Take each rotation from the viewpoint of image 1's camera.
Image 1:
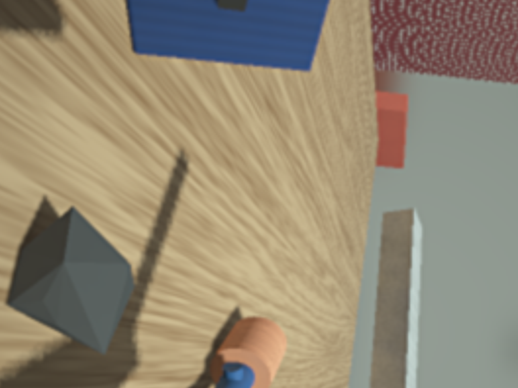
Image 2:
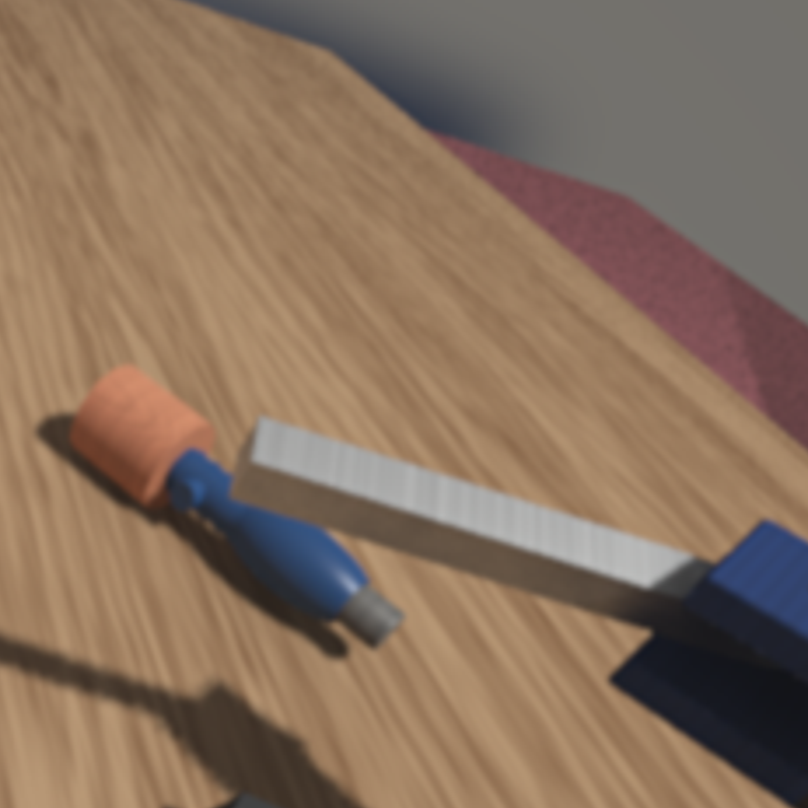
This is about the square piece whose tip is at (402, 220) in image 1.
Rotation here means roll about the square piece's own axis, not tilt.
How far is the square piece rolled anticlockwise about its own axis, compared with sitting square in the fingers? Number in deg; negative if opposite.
17

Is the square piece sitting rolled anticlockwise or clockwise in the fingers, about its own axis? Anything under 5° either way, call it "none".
Anticlockwise
